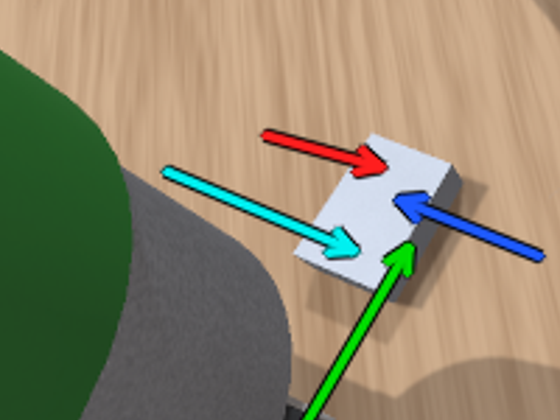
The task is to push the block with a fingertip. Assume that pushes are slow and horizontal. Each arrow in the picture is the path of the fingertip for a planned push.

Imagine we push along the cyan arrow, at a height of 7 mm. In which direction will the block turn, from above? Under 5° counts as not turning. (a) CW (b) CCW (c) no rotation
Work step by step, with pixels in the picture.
The push goes from [167, 171] to [353, 250].
In the picture, it goes mostly right.
The center of mass is at [382, 216].
The push's line passes below the center of mass.
Pushing right, below the center of mass, turns it counterclockwise.
Answer: b
